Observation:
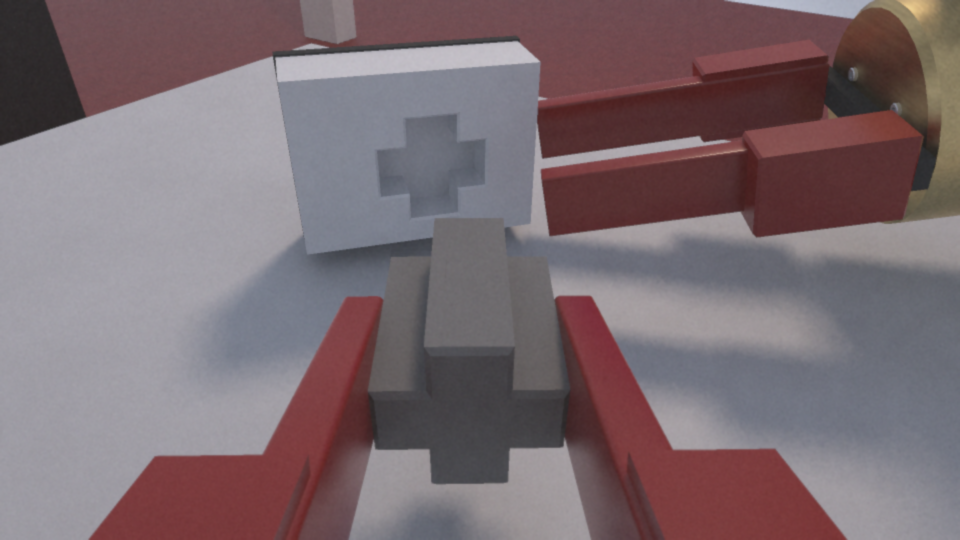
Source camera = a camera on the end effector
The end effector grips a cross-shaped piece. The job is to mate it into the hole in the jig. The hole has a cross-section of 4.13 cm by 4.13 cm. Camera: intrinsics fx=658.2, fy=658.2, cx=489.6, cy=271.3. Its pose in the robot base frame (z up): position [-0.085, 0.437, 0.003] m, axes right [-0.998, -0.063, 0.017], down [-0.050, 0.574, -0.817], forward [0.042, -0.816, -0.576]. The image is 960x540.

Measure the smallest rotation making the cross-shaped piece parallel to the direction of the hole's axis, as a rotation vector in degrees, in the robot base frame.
[0, 0, 15]

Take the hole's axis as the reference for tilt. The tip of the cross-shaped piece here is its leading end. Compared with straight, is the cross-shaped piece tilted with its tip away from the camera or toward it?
It's tilted with its tip away from the camera.

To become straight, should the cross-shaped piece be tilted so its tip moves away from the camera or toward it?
It should be tilted so its tip moves toward the camera.

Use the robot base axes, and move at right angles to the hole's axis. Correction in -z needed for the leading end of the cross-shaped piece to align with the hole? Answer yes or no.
Yes

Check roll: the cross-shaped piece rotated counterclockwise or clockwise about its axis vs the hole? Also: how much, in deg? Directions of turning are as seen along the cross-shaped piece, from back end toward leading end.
0°

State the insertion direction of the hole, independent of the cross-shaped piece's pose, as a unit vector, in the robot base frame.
[0.34, -0.94, 0.00]

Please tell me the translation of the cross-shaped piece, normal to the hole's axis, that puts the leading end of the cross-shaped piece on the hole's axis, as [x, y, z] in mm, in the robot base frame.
[-9.2, -3.3, -13.3]

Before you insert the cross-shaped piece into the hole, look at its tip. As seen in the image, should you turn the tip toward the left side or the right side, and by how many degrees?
The left side, 13 degrees

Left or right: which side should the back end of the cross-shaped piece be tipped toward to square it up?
Right

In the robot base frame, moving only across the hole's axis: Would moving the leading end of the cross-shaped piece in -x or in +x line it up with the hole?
-x

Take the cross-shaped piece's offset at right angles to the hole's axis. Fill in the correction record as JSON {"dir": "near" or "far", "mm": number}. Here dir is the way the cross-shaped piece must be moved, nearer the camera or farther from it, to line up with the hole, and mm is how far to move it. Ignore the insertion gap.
{"dir": "far", "mm": 16}

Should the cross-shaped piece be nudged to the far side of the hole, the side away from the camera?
Yes
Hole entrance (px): (433, 169)
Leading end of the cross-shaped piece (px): (469, 280)
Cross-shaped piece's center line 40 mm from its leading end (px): (469, 392)
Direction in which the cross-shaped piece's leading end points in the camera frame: [-0.03, -0.57, 0.82]
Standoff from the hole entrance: 91 mm
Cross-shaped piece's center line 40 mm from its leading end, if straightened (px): (517, 388)
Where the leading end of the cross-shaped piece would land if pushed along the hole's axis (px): (406, 139)
